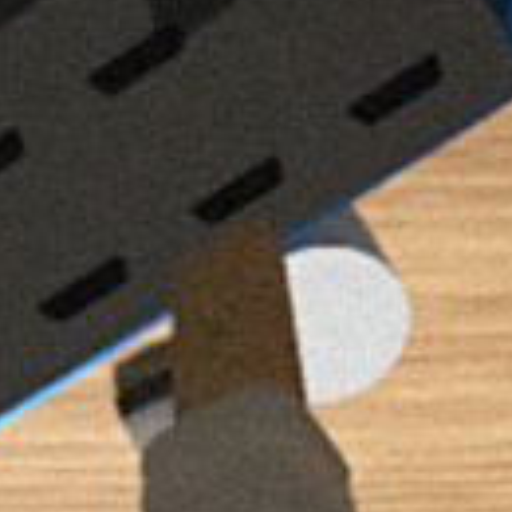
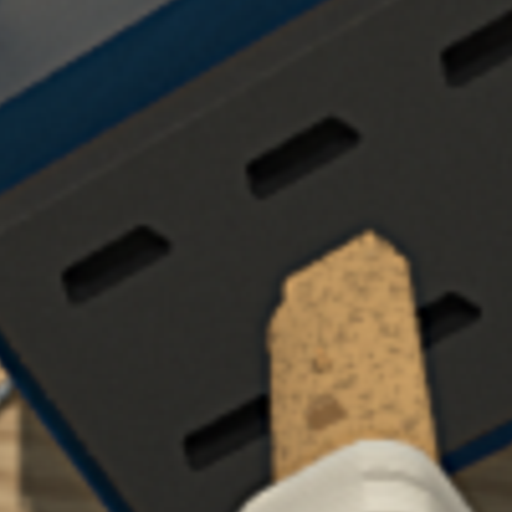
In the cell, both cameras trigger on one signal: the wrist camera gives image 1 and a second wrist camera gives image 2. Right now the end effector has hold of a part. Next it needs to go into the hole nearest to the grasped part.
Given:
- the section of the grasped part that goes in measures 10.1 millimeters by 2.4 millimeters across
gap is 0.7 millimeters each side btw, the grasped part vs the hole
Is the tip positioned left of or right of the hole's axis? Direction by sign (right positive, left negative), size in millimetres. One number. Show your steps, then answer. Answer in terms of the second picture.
Tip at [335, 267], hole at [299, 155]
Gap along the axis ≈ 15.7 mm
Pushed straight in, it lands at [346, 189]
Its miss has a component of 52.0 px right
Scale that way ≈ 11.42 px/mm
Offset = 52.0 / 11.42 = 4.6 mm
So: 4.6
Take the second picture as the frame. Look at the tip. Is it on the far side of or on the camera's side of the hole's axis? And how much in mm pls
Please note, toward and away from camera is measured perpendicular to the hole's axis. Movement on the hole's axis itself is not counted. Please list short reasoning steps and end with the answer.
The second picture: tip at [335, 267], hole at [299, 155]
The first picture: tip at [224, 247], hole at [239, 193]
Let g be the gap along the axis, d the offset away from the second picture's camera, and s the offset to the right in the second picture
s ≈ 4.6 mm
In the second picture it looks 8.2 mm out along the axis: 0.39 g + 0.92 d - 0.03 s = 8.2
In the first picture it looks 4.6 mm out along the axis: 0.51 g - 0.78 d - 0.36 s = 4.6
Solving: g = 15.9 mm, d = 2.3 mm
So: far side, 2.3 mm
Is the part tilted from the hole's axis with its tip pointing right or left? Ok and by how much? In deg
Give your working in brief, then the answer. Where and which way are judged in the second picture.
Tip at [335, 267]
30 mm back along its center line: [354, 480]
If it were straight, that would be at [307, 459]
The difference has a component of 50.6 px right
At about 14.73 px/mm, that's 50.6 / 14.73 = 3.4 mm
Its tail end leans asin(3.4 / 30) = 7° that way, so its tip points left
So: left, 7°
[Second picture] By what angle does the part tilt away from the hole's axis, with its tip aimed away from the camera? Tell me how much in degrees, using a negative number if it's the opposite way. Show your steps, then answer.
If it were straight, the part would be seen about 26° from end-on
It's seen about 29° from end-on
Its tail end leans 29 - 26 = 3° away from the camera, so its tip points towards the camera
So: -3
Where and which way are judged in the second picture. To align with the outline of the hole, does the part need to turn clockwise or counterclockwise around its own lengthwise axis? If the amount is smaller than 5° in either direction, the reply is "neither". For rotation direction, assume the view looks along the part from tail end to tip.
neither
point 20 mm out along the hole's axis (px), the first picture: [272, 294]
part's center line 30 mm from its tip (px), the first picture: [240, 420]
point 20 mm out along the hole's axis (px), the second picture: [279, 253]
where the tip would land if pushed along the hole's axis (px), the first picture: [201, 170]
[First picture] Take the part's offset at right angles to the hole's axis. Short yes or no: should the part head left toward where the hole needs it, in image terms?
No
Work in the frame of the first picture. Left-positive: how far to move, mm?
-3.2 mm
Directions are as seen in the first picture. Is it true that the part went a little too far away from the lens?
No
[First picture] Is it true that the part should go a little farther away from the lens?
Yes
